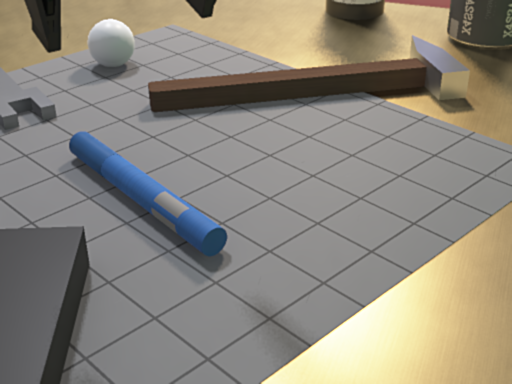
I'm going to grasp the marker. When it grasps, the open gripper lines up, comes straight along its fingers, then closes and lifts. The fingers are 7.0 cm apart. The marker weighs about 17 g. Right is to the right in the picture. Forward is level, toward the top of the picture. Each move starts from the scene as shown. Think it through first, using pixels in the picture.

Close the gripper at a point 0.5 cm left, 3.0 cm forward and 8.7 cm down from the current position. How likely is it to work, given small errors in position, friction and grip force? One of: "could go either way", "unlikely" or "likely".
Open fingertips: [81, 178] and [194, 142]
Their height above the table: 2.4 cm
Way in: clear.
Between the pads: nothing. They close 0.6 cm short of it.
Answer: unlikely

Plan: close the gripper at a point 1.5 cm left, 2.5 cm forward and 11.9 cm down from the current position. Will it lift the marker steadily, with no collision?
Open fingertips: [69, 234] and [180, 194]
Their height above the table: -0.7 cm
Way in: a finger hits the table at [197, 189].
Answer: No

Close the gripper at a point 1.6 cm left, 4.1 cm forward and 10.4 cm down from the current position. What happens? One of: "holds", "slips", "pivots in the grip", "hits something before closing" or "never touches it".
Open fingertips: [70, 194] and [179, 158]
Their height above the table: 0.8 cm
Way in: clear.
The fingers overlap it by 1.2 cm from their tips.
Width at the pads: 1.6 cm
Once gripped, the pads press on it head-on.
Weight: about 17 g
Center of mass: [139, 186]
The pads can hold that.
Answer: holds

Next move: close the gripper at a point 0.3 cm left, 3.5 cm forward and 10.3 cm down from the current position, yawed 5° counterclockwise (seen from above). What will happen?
Open fingertips: [93, 201] and [197, 160]
Their height above the table: 0.9 cm
Way in: clear.
The fingers overlap it by 1.0 cm from their tips.
Width at the pads: 1.5 cm
Once gripped, the pads press on it head-on.
Weight: about 17 g
Center of mass: [139, 186]
The pads can hold that.
Answer: It's held firmly, and lifts cleanly.

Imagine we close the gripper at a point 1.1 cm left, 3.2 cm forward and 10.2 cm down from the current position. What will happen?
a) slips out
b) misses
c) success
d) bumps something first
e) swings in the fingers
Open fingertips: [75, 201] and [186, 164]
Their height above the table: 0.9 cm
Way in: clear.
The fingers overlap it by 1.0 cm from their tips.
Width at the pads: 1.5 cm
Once gripped, the pads press on it about 5° from head-on.
Weight: about 17 g
Center of mass: [139, 186]
The pads can hold that.
Answer: c

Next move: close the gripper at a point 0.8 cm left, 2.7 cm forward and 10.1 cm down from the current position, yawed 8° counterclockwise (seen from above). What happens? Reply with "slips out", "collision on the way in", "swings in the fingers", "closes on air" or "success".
Open fingertips: [84, 208] and [187, 163]
Their height above the table: 1.0 cm
Way in: clear.
The fingers overlap it by 0.9 cm from their tips.
Width at the pads: 1.5 cm
Once gripped, the pads press on it about 5° from head-on.
Weight: about 17 g
Center of mass: [139, 186]
The pads can hold that.
Answer: success

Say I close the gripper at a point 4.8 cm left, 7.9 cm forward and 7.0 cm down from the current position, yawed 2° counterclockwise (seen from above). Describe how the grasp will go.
Open fingertips: [21, 110] and [129, 80]
Their height above the table: 4.2 cm
Way in: clear.
Between the pads: nothing. They close 2.5 cm short of it.
Answer: The fingers miss it, and close on air.
